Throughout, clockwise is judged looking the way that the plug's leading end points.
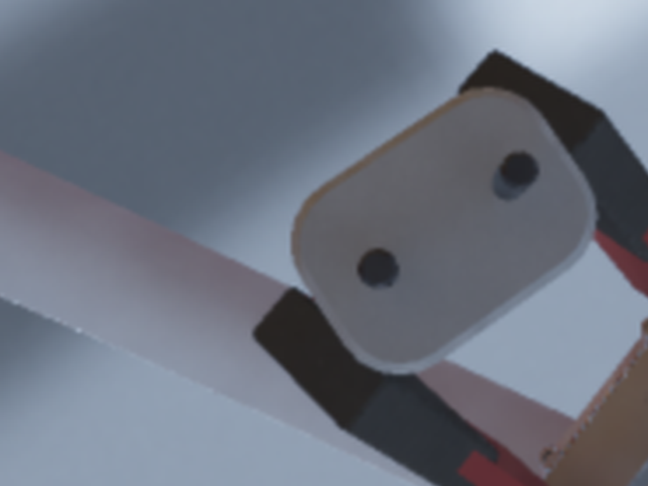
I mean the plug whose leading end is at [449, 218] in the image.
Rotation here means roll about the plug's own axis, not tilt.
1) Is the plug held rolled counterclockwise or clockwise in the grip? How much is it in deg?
16° counterclockwise
